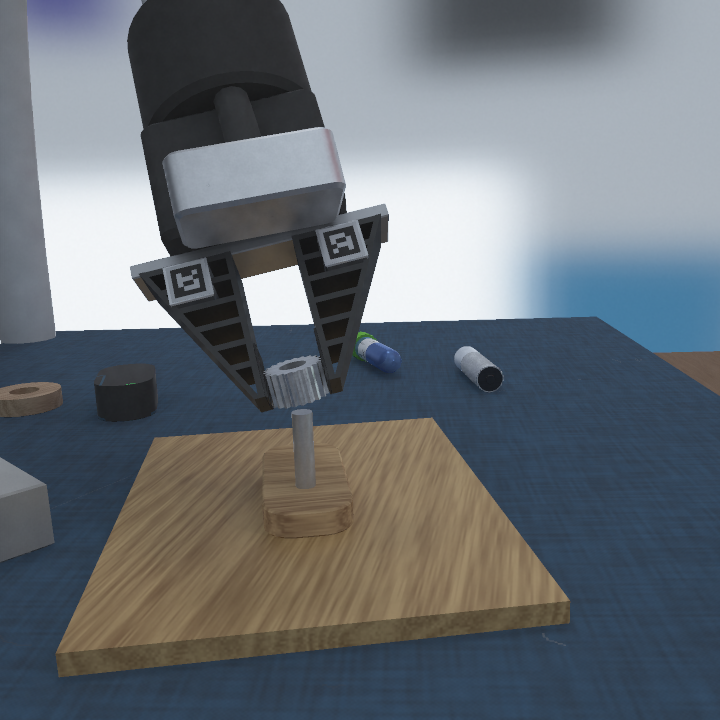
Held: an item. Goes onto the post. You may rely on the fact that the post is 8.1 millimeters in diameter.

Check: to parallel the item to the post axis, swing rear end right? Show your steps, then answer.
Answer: Bottom at (300, 397)
10 mm back along its center line: (294, 372)
If it were straight, that would be at (299, 371)
The difference has a component of 5.2 px left
At about 2.64 px/mm, that's 5.2 / 2.64 = 2.0 mm
Its rear end leans asin(2.0 / 10) = 12° that way, so its bottom points right
Answer: yes

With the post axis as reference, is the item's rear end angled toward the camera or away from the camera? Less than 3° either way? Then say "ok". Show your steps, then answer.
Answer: If it were straight, the item would be seen about 75° from end-on
It's seen about 75° from end-on
Its rear end leans 75 - 75 = 0°
Answer: ok

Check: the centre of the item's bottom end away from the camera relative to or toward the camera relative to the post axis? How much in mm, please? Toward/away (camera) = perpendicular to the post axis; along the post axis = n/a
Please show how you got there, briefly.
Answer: Bottom at (300, 397), post at (301, 412)
Gap along the axis ≈ 7.4 mm
Pushed straight on, it lands at (302, 415)
Its miss has a component of 4.0 px toward the camera
Scale that way ≈ 0.73 px/mm
Offset = 4.0 / 0.73 = 5.5 mm
Answer: toward, 5.5 mm
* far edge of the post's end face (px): (301, 409)
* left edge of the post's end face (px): (291, 412)
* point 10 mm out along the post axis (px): (300, 387)
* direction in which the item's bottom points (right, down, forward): [0.23, 0.94, 0.24]
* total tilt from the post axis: 11°
